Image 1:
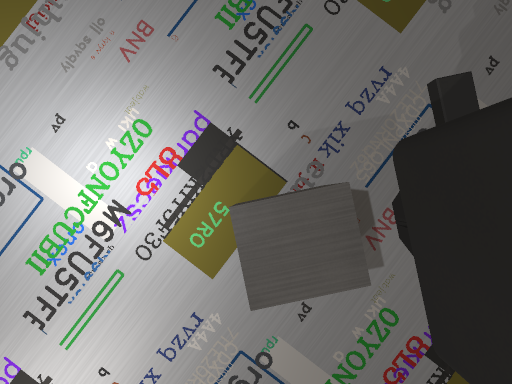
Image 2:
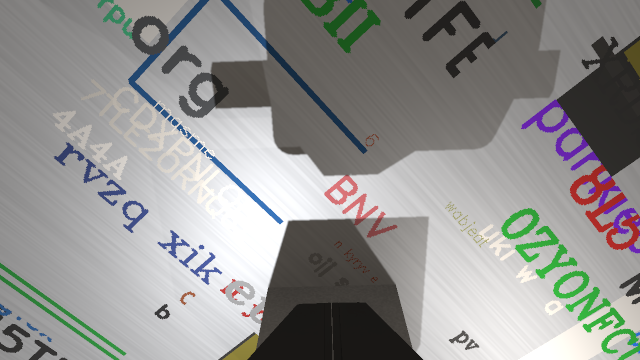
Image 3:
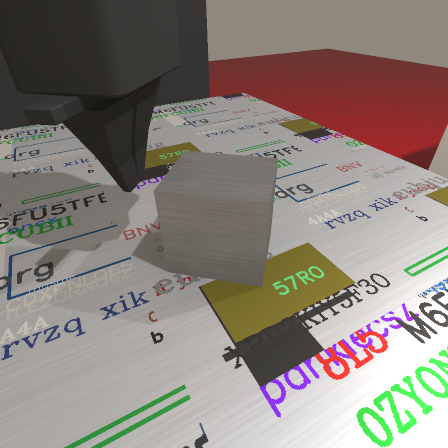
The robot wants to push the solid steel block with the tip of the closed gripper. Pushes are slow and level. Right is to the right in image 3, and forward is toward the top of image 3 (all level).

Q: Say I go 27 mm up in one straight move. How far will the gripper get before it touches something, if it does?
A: All the way
